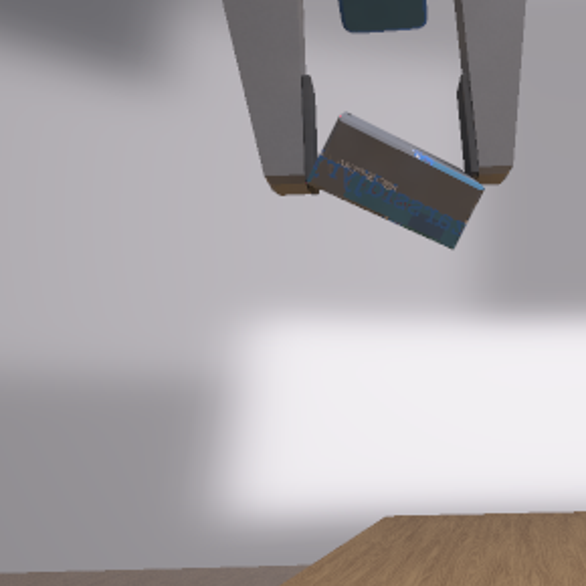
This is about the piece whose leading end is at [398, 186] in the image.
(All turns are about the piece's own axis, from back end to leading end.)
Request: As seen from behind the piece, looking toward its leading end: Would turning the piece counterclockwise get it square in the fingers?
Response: no
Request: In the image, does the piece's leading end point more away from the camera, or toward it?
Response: toward
